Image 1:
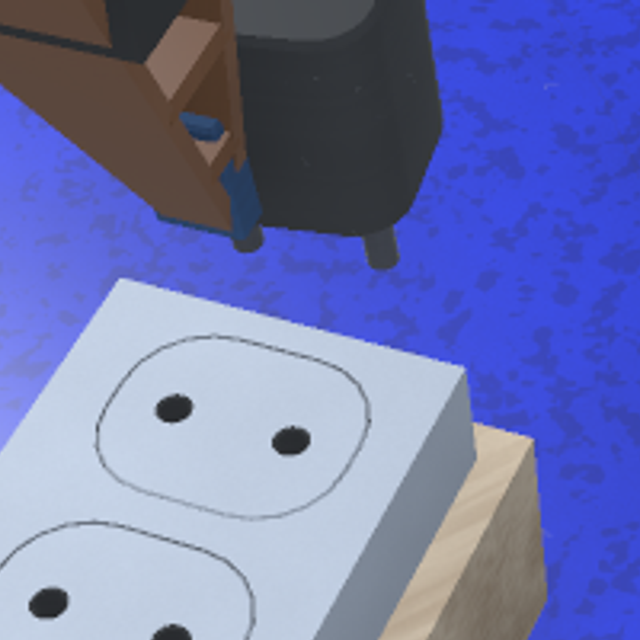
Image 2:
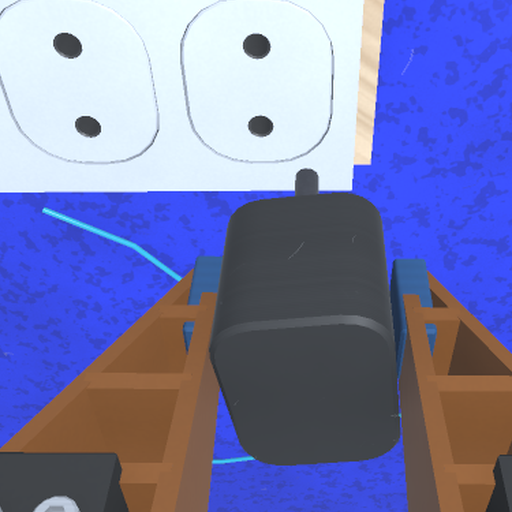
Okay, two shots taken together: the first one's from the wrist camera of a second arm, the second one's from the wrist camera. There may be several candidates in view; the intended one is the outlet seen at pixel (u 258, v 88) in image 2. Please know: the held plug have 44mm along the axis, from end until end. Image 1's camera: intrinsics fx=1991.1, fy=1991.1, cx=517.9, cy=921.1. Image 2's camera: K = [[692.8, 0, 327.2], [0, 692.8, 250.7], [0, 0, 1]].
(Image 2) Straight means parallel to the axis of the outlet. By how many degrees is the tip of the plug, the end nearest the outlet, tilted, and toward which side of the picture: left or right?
2° to the right

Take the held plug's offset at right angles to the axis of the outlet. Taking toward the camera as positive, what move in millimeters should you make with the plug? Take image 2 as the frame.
12.6 mm

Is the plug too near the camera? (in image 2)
No

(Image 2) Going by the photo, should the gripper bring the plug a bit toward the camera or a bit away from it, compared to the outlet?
A bit toward the camera, 12.6 mm.

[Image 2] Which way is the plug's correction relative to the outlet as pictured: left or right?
Left

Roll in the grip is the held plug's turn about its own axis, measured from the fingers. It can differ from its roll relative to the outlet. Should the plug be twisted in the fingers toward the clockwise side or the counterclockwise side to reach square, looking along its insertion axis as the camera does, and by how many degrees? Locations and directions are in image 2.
the clockwise side, 7 degrees

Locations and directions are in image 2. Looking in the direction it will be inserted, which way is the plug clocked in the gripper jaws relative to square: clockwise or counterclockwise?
Counterclockwise

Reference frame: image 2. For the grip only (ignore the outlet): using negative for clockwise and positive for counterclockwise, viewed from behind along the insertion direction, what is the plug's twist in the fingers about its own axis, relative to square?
7°

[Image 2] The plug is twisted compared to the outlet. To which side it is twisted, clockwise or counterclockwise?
Counterclockwise

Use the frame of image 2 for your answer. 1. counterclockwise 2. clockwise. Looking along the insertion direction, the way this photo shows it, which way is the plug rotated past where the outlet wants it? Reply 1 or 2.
1

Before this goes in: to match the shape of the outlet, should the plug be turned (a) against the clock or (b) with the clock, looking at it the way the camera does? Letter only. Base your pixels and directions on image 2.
b
